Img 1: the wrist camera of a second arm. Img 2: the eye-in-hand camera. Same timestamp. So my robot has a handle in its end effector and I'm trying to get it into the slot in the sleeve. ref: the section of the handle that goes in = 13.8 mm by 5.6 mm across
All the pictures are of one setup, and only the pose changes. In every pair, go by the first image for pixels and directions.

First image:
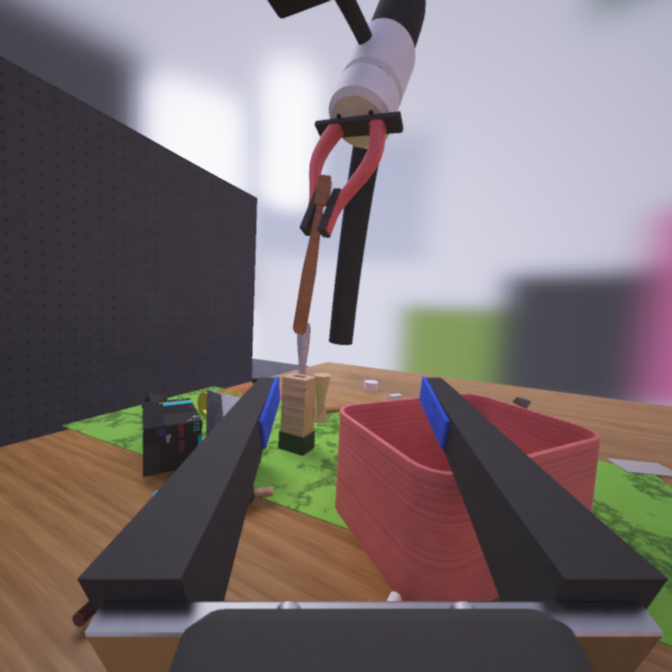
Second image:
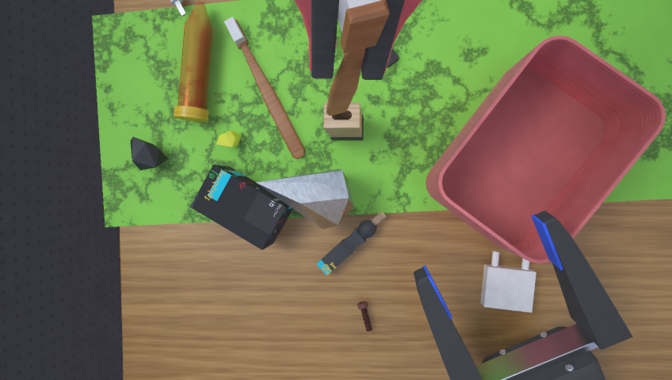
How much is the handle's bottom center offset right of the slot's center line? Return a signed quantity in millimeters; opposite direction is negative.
-2.5
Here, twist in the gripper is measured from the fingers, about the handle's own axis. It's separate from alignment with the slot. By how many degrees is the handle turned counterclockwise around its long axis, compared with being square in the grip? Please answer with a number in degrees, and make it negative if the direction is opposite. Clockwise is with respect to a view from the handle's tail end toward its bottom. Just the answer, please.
16
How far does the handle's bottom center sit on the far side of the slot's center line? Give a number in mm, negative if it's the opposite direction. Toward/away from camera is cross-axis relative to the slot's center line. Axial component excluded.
-3.9
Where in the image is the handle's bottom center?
x=298, y=333
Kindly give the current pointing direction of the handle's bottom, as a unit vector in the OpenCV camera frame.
[-0.18, 0.97, 0.14]

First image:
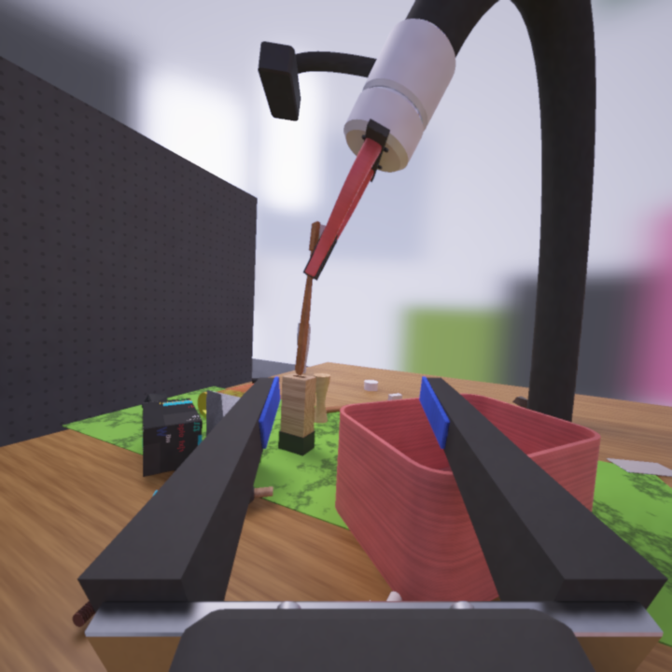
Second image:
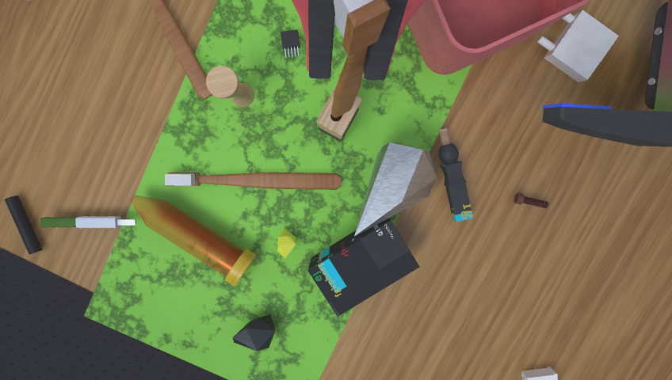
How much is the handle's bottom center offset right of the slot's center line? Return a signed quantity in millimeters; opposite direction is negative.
-0.9
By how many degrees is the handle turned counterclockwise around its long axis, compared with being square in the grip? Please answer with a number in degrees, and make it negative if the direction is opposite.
29
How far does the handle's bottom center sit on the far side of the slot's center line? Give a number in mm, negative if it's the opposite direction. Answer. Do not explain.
-1.3
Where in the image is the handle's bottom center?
x=298, y=374
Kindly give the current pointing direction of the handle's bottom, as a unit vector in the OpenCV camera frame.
[-0.13, 0.99, 0.11]
